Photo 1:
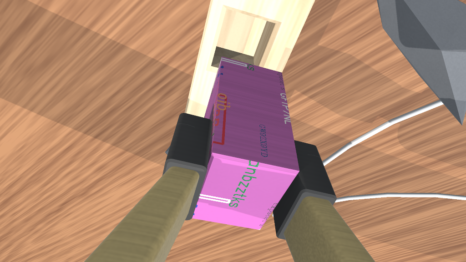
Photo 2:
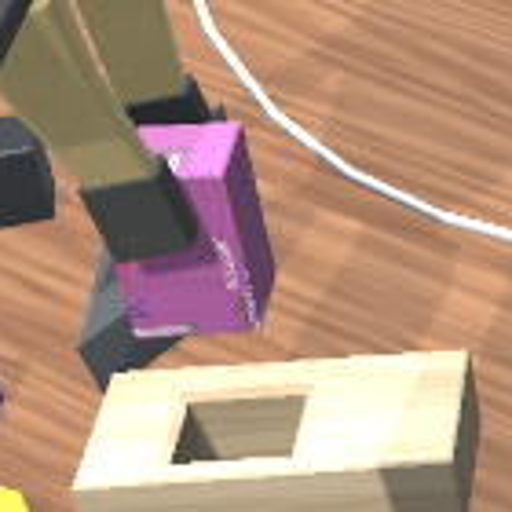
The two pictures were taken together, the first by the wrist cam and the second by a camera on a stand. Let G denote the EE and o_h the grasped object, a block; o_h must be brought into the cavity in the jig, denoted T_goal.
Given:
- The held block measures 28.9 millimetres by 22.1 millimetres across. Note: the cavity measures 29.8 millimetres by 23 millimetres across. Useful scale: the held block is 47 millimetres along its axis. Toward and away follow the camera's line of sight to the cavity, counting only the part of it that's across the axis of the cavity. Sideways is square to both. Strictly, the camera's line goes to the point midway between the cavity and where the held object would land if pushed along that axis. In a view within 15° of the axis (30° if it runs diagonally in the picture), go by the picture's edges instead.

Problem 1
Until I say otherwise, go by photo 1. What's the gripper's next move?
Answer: It's lined up and straight, so guide it straight in.
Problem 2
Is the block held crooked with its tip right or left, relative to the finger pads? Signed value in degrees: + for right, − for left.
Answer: -2
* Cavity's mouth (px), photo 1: (241, 47)
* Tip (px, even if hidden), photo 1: (240, 95)
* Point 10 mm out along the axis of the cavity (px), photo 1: (241, 58)
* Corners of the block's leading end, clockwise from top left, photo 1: (223, 57), (279, 72), (254, 127), (205, 116)
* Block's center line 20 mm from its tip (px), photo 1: (240, 131)
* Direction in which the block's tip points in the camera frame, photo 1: [0.02, -0.67, 0.74]
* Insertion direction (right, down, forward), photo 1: [0.03, -0.67, 0.74]
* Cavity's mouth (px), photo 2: (237, 423)
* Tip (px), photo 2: (208, 307)
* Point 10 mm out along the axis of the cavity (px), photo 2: (230, 393)
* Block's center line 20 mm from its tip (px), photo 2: (191, 241)
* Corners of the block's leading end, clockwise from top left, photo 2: (159, 283), (274, 276), (258, 330), (140, 338)
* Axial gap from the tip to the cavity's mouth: 38 mm
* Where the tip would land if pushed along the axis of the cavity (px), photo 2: (239, 423)
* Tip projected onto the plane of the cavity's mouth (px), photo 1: (241, 48)
